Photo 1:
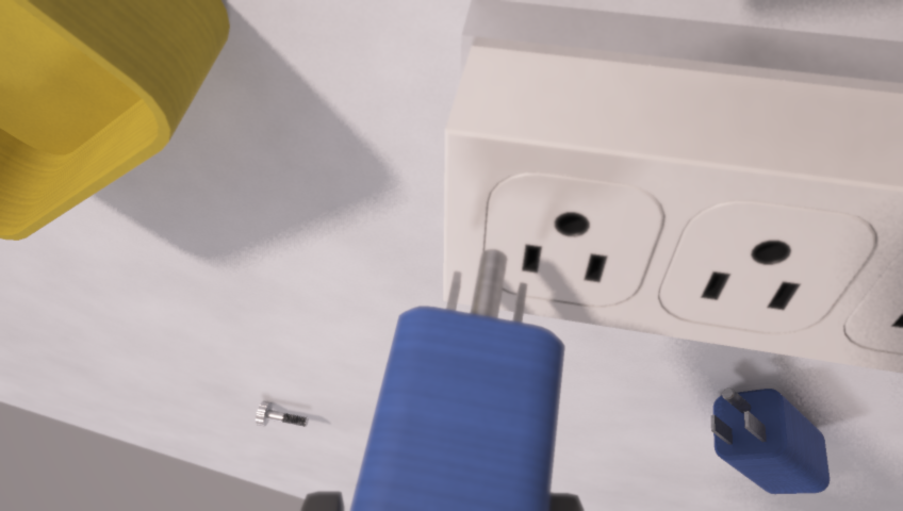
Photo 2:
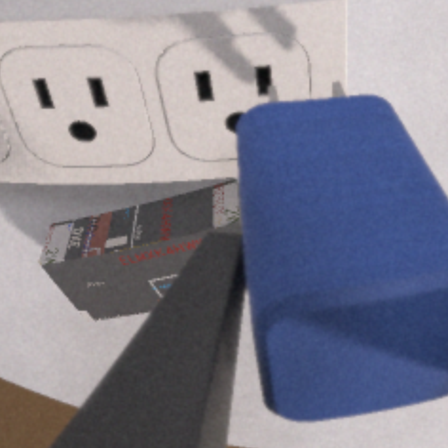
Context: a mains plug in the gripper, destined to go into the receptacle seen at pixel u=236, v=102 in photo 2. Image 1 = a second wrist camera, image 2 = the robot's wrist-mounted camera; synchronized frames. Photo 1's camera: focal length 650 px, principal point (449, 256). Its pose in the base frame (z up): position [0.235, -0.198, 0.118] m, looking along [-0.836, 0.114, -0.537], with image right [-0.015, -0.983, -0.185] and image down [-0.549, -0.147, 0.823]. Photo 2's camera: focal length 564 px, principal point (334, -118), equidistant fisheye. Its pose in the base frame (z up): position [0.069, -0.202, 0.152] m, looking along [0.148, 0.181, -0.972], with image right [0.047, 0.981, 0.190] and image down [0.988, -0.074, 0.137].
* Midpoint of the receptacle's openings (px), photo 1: (567, 246)
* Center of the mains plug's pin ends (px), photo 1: (491, 270)
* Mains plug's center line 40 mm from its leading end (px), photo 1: (453, 488)
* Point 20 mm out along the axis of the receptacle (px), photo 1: (559, 328)
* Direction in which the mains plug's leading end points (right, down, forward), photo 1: [0.18, -0.84, 0.51]
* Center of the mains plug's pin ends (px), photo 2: (304, 118)
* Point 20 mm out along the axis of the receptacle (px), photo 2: (242, 168)
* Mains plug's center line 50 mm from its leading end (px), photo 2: (360, 299)
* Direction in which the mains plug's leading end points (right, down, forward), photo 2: [-0.19, -0.11, 0.98]
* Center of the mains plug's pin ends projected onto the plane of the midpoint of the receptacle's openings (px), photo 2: (298, 93)
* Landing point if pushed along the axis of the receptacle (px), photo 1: (498, 238)

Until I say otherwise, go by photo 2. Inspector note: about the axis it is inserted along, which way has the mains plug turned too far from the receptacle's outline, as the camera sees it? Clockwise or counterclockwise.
clockwise

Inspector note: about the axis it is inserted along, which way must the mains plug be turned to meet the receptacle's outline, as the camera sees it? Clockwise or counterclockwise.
counterclockwise

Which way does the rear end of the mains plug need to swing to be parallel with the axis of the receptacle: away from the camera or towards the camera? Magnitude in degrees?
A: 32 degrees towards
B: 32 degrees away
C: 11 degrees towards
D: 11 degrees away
D

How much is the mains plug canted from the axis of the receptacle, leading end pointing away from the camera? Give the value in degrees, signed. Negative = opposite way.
+11

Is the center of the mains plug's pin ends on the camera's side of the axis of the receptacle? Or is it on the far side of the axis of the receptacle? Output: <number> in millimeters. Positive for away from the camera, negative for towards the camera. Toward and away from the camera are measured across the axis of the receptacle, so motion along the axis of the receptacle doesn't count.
0

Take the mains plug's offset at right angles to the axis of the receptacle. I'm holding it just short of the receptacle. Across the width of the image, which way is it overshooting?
To the right.

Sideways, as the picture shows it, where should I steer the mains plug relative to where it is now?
Further left

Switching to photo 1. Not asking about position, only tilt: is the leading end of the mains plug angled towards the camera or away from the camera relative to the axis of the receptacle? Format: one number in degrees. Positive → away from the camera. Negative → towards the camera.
-11
